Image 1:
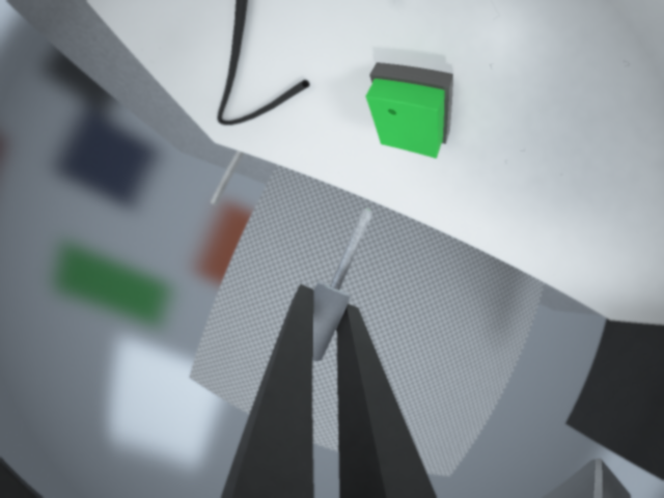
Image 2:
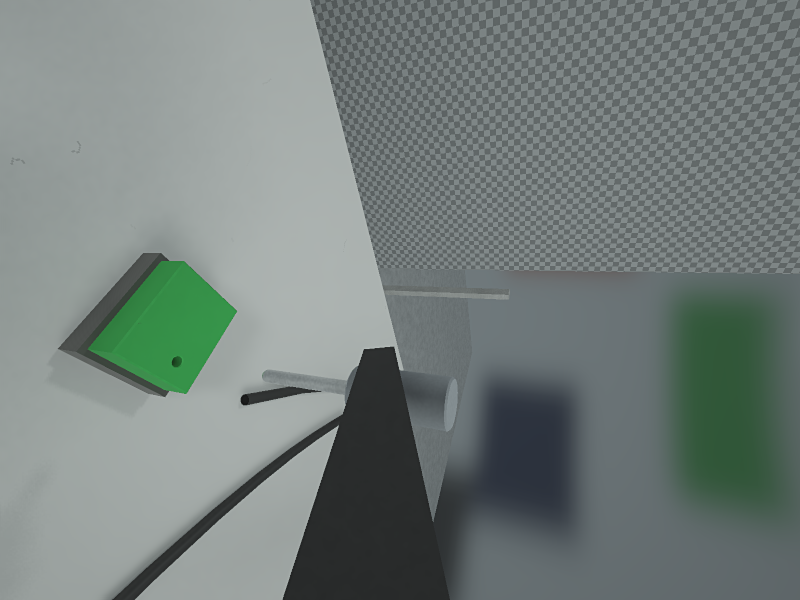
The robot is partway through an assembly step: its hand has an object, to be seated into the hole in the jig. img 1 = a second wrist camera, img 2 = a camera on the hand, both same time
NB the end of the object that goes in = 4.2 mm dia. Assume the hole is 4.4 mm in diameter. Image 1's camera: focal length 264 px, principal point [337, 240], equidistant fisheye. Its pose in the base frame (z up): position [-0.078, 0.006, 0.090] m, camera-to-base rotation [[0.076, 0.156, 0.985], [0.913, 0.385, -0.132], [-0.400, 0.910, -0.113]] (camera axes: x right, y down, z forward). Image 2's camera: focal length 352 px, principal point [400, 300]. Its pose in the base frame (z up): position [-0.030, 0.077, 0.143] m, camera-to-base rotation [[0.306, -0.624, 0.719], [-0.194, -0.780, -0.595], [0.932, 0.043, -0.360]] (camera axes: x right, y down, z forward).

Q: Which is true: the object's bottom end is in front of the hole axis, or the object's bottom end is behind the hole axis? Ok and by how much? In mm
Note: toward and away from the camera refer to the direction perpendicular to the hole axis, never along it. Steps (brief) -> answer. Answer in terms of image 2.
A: Image 2: tip at [263, 375], hole at [177, 361]
Image 1: tip at [368, 209], hole at [391, 112]
Let g be the gap along the axis, d the offset away from image 2's camera, and s the offset downward in image 2
s ≈ 0.1 mm
In image 2 it looks 24.4 mm out along the axis: 0.62 g + 0.79 d = 24.4
In image 1 it looks 7.1 mm across the axis (right is positive): -0.74 d - 0.67 s = 7.1
Solving: g = 51.7 mm, d = -9.7 mm
So: in front, 9.7 mm
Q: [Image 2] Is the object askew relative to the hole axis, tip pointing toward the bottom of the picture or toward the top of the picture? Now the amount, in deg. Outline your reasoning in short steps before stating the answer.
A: Tip at [263, 375]
50 mm back along its center line: [409, 397]
If it were straight, that would be at [409, 397]
The difference has a component of 0.1 px toward the bottom of the picture
At about 3.81 px/mm, that's 0.1 / 3.81 = 0.0 mm
Its tail end leans asin(0.0 / 50) = 0° that way
So: 0 degrees
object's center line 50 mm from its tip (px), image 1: [317, 326]
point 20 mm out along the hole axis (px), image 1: [377, 144]
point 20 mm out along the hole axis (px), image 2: [214, 367]
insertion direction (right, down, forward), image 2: [-0.93, -0.04, 0.36]
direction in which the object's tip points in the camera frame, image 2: [-0.93, -0.04, 0.36]
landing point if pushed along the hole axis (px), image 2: [154, 358]
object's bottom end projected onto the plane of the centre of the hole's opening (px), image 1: [409, 111]
